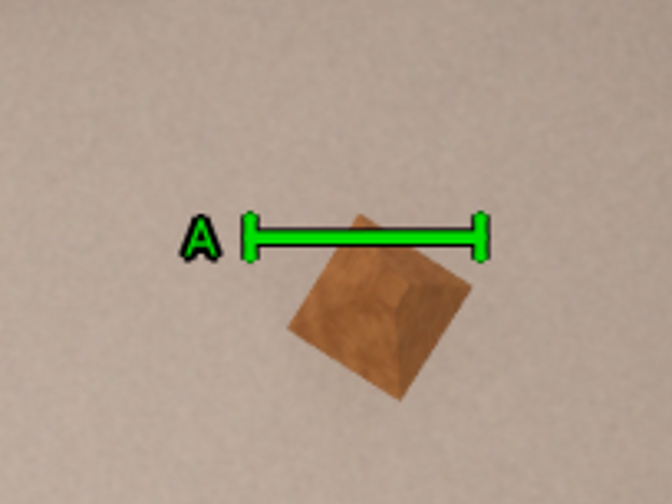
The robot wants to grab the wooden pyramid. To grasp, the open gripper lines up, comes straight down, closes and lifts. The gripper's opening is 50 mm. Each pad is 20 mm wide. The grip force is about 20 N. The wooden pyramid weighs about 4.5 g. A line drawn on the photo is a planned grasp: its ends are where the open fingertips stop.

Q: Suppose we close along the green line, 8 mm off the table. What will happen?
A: It slips out of the fingers as they lift.
